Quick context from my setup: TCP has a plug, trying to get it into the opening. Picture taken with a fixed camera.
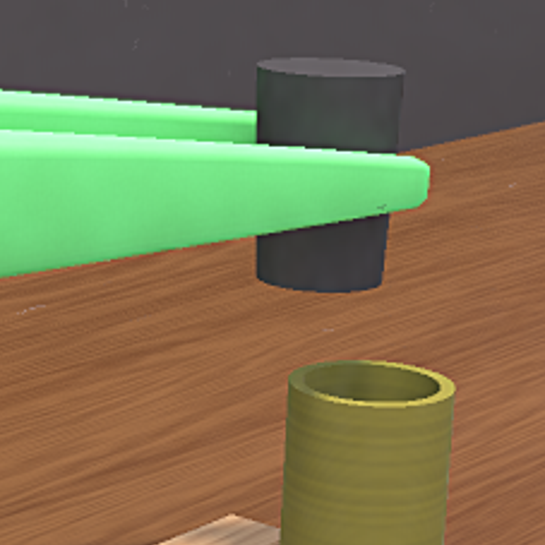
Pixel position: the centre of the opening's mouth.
[371, 382]
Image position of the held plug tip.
[319, 278]
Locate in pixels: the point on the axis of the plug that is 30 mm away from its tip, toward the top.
[328, 101]
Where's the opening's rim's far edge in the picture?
[371, 364]
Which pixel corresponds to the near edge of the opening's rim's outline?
[371, 402]
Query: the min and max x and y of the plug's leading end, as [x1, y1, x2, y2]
[256, 265, 381, 292]
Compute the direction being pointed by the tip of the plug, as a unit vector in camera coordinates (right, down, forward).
[-0.04, 0.97, 0.26]
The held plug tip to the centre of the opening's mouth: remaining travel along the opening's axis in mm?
16.9 mm
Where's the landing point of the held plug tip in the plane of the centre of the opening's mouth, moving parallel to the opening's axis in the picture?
[313, 375]
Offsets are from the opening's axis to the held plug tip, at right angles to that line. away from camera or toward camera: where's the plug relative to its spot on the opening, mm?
away from camera, 2.6 mm
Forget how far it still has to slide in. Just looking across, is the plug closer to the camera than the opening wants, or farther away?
farther away
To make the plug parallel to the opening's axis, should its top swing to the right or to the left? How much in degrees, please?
0°
